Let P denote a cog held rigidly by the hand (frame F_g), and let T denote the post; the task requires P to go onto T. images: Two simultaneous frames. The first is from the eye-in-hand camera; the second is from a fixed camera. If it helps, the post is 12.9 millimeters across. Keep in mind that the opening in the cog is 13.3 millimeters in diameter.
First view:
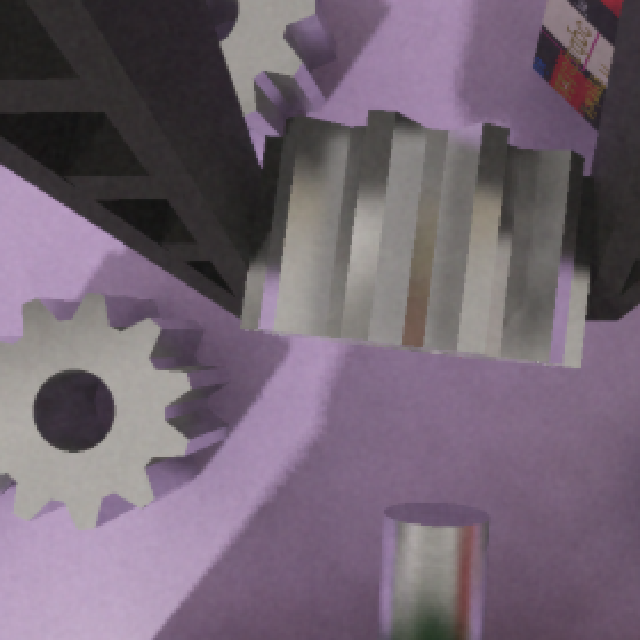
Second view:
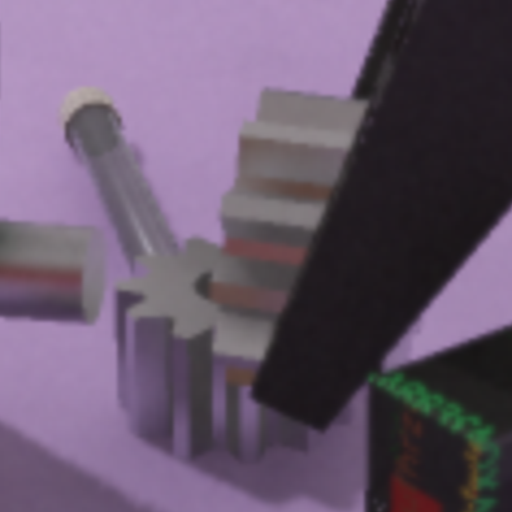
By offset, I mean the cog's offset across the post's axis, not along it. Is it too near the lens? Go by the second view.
No
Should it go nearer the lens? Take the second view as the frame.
Yes
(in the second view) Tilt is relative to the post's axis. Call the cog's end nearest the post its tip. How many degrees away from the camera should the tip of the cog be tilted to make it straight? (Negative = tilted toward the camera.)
-1.9°
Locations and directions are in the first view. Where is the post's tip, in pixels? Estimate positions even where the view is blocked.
(437, 513)
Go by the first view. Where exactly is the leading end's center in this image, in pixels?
(411, 349)
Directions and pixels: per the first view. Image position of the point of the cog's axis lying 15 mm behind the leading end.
(427, 220)
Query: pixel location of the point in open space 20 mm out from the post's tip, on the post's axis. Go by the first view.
(446, 348)
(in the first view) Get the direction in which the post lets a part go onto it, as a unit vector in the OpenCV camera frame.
[-0.05, 1.00, -0.02]
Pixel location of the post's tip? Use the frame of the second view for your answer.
(95, 276)
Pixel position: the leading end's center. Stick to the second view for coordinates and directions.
(249, 236)
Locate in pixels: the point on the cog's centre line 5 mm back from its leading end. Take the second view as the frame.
(287, 241)
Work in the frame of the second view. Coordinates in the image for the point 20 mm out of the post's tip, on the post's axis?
(245, 288)
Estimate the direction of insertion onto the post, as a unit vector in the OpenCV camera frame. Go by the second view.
[-0.96, -0.09, 0.25]
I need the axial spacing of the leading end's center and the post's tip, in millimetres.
19.8 mm
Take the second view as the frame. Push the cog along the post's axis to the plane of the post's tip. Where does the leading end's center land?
(100, 225)
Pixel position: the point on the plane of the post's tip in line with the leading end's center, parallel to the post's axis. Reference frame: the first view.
(402, 522)
